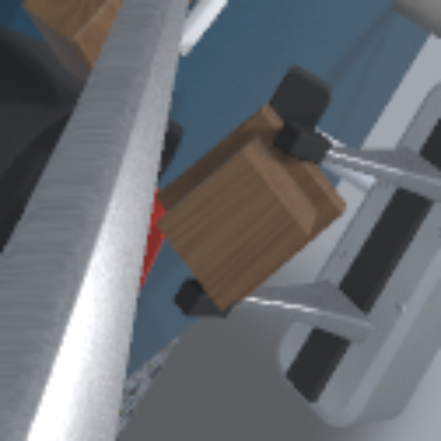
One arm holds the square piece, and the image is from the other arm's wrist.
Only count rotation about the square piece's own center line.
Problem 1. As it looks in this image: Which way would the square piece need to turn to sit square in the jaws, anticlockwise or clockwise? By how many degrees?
19 degrees anticlockwise
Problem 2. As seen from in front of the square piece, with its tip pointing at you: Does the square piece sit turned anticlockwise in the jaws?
No
